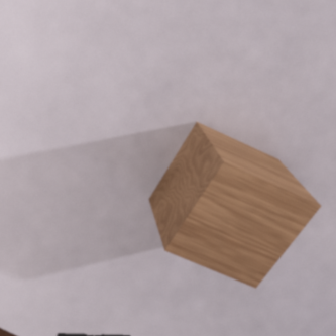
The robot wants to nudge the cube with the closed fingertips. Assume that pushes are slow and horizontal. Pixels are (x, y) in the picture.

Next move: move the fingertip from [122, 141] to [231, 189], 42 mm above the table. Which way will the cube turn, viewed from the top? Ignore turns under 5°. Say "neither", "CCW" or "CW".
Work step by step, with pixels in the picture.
In the picture, it goes mostly right.
The center of mass is at [225, 202]. Projected to the push's height, it's at [234, 217].
The push's line passes above the center of mass.
Pushing right, above the center of mass, turns it clockwise.
Answer: CW
